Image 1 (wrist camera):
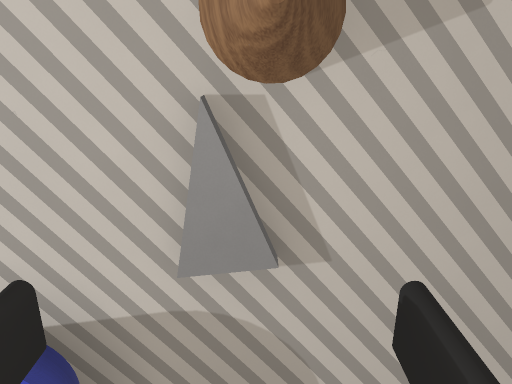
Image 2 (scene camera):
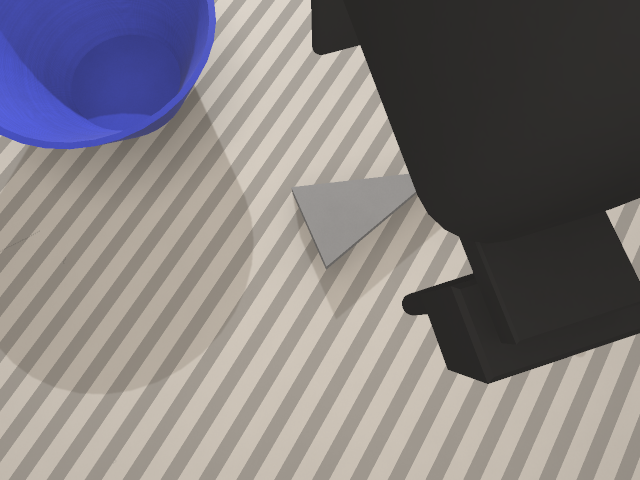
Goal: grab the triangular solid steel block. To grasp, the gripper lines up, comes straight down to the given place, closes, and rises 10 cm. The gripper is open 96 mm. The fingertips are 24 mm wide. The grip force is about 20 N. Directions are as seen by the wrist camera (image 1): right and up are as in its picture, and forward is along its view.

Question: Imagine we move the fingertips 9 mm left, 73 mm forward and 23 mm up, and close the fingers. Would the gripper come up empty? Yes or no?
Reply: No

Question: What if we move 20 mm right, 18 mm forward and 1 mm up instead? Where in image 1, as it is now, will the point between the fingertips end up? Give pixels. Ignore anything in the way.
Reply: (287, 293)

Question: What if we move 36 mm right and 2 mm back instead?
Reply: (350, 316)

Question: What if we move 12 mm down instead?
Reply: (219, 357)

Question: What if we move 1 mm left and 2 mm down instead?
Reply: (214, 321)

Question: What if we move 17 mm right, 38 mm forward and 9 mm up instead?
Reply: (275, 258)

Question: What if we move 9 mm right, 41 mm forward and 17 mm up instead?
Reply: (253, 234)
